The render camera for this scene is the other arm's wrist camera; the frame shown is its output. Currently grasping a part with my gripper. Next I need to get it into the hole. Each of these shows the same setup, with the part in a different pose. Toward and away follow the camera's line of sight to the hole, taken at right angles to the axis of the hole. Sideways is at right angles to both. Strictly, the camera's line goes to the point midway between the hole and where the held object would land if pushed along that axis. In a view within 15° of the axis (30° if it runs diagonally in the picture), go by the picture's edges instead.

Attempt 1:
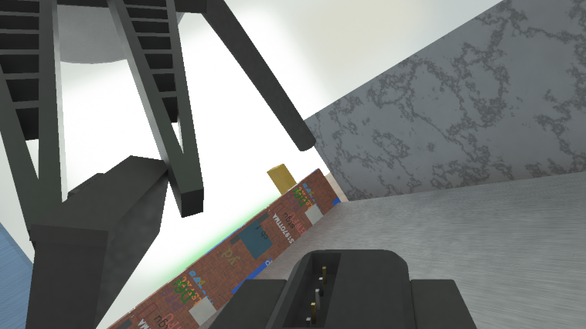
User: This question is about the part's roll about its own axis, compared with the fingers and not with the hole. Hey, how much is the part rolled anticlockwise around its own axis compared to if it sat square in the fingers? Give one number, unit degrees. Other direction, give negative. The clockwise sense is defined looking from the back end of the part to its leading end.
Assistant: -26

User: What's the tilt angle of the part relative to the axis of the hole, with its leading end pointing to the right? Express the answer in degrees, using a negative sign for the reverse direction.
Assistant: -14

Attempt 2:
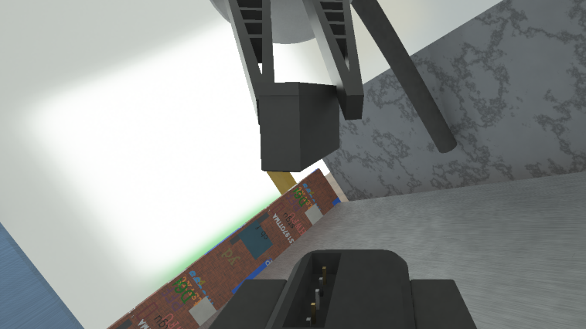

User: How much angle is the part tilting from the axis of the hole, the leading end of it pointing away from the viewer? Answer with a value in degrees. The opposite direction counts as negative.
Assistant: -3

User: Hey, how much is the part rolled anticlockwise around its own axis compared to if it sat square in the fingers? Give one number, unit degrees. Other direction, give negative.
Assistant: -25

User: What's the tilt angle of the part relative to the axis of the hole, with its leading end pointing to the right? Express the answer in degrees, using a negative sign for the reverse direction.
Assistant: -2
